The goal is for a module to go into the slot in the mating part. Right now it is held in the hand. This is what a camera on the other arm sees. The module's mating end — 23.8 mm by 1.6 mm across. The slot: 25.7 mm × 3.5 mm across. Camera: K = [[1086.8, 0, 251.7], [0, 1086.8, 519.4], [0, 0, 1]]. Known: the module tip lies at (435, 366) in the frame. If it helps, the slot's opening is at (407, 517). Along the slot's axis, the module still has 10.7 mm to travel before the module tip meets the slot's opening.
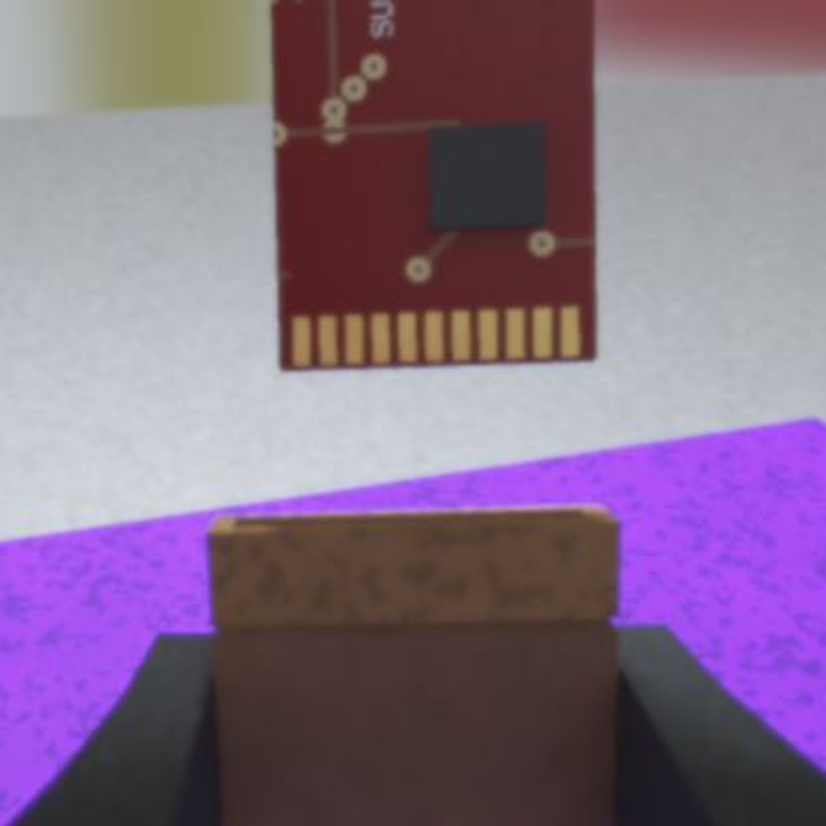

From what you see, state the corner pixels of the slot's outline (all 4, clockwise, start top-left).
(236, 518), (579, 508), (590, 517), (232, 527)
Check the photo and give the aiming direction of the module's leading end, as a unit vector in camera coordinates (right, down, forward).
[0.02, 1.00, 0.04]
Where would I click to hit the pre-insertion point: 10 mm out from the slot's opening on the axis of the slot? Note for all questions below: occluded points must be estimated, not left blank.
(404, 381)
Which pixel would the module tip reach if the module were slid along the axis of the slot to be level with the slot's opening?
(436, 505)
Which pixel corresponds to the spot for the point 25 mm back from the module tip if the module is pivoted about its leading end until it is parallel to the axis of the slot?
(430, 17)
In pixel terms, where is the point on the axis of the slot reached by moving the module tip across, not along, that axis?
(404, 371)
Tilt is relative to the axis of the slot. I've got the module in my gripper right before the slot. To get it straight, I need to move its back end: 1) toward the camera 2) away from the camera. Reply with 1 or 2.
1
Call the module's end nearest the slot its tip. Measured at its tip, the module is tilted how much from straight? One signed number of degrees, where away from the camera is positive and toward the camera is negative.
-8°
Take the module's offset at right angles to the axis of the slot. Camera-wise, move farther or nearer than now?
Nearer
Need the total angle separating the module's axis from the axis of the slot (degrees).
8°
